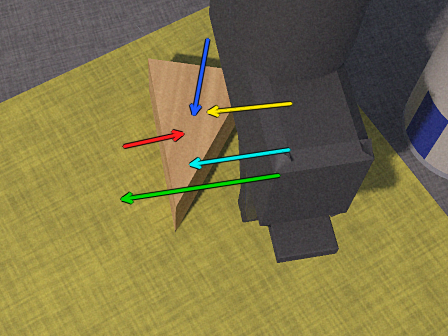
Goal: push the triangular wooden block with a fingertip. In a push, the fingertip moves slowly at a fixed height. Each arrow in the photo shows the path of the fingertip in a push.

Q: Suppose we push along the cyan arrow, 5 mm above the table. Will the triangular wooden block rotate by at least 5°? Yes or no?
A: Yes
